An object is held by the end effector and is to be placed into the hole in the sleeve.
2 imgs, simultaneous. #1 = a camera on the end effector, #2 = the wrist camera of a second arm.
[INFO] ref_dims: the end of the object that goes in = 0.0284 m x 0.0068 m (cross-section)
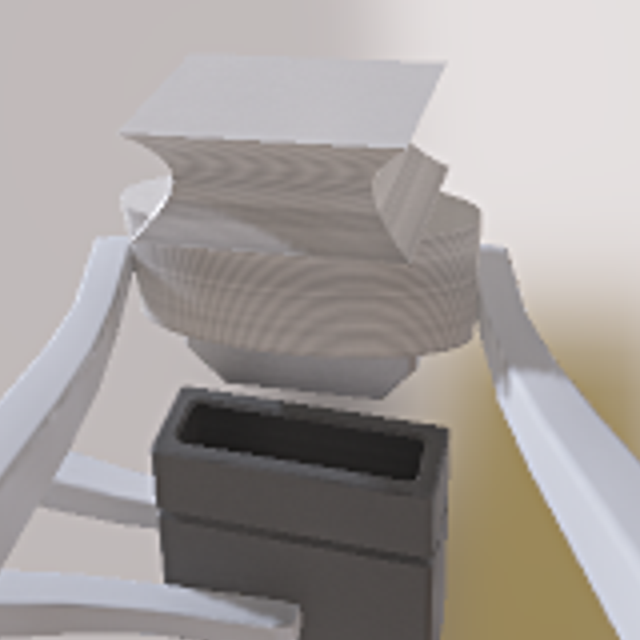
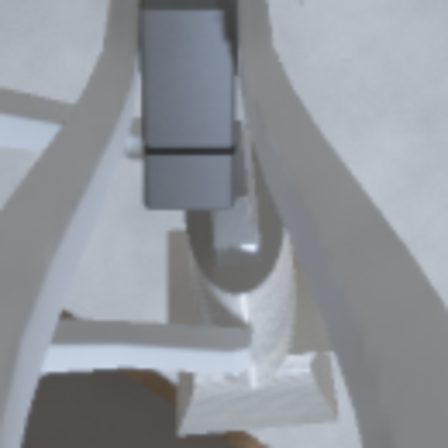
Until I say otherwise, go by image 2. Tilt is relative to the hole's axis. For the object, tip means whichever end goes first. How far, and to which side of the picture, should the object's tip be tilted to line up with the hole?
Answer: 6° to the right

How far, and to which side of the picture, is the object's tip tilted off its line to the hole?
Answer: 6° to the left

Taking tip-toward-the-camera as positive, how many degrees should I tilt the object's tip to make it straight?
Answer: 3 degrees

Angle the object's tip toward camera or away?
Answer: toward

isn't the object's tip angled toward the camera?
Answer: no

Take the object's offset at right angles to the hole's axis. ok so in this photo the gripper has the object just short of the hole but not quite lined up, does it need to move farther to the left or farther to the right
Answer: farther to the left
